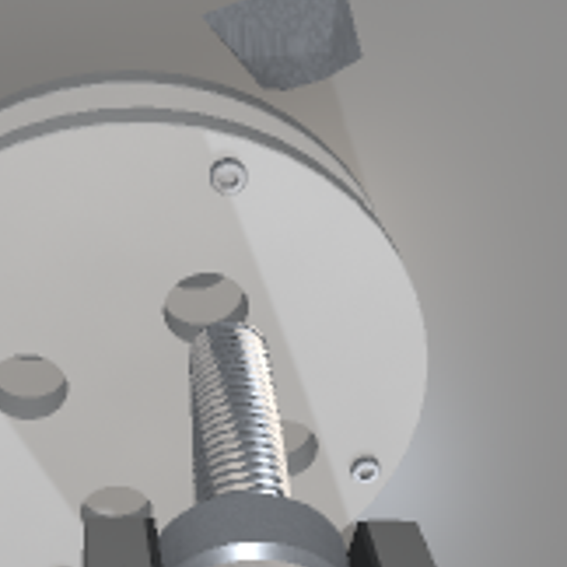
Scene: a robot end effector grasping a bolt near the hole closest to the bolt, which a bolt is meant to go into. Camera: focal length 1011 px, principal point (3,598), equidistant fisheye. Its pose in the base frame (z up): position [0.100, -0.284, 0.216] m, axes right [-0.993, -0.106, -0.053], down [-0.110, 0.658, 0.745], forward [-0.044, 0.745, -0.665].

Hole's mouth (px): (206,309)
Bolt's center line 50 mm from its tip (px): (245,532)
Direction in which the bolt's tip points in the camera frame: [0.11, -0.74, 0.66]
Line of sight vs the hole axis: 32 degrees
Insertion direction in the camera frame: [0.05, -0.74, 0.67]
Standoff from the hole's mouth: 8 mm
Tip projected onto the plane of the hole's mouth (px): (223,329)
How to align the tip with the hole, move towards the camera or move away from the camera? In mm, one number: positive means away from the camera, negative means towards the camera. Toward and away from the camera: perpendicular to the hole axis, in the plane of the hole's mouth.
-5
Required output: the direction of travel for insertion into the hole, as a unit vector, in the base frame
[0.00, 0.00, -1.00]
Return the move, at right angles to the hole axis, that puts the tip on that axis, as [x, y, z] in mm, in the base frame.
[4.5, -3.9, 0.0]
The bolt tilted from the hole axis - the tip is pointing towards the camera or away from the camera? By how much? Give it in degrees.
Away, 1 degree
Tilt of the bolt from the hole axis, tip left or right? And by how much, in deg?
Right, 3 degrees
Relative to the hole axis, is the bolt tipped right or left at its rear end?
Left
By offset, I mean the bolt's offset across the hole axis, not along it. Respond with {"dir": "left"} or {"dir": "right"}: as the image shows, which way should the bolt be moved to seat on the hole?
{"dir": "left"}
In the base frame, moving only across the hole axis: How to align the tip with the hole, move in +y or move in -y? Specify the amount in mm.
-y, 4 mm
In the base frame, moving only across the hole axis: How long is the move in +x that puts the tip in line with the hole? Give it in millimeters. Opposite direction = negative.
5
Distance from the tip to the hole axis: 6 mm
